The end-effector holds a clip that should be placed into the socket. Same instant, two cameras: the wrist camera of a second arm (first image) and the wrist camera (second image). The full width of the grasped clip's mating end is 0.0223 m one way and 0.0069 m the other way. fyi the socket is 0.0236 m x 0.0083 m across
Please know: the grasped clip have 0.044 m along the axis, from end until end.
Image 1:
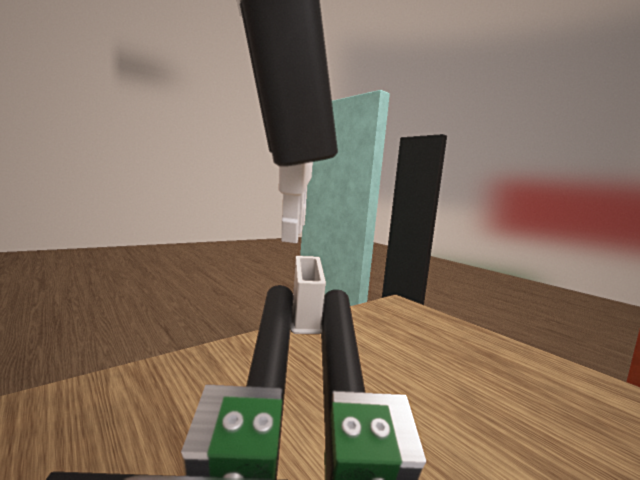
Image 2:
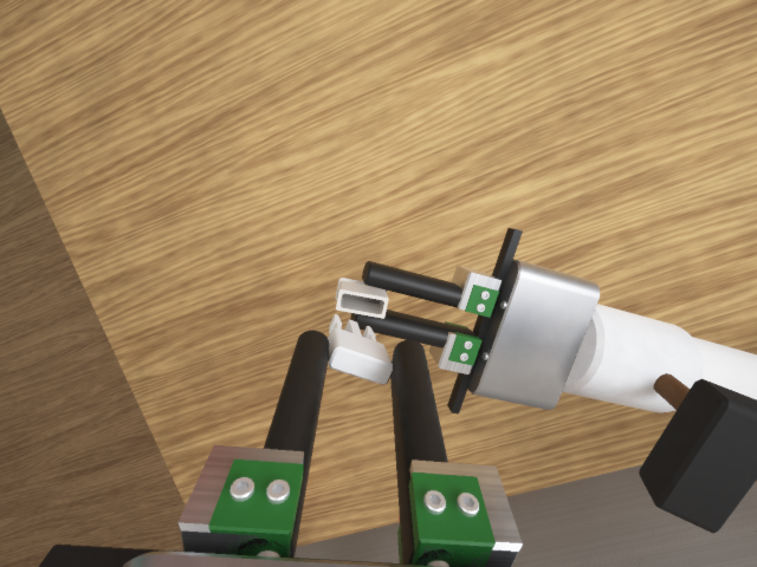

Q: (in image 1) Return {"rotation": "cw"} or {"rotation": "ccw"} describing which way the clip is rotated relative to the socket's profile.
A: {"rotation": "cw"}

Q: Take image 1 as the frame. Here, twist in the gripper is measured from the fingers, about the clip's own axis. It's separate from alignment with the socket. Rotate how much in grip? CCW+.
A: +17°

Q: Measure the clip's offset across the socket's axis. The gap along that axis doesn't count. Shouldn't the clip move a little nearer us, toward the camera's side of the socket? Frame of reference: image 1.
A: Yes

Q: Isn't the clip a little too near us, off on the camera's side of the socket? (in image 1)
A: No

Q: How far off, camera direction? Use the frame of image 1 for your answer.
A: 4.1 mm too far from the camera.

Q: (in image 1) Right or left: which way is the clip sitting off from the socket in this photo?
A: left

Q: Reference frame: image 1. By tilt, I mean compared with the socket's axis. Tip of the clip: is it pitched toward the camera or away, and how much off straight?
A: Away, 7°

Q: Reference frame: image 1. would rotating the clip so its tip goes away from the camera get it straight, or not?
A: no

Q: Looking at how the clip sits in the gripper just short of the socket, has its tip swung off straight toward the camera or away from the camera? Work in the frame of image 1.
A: Its tip has swung 7° away from the camera.
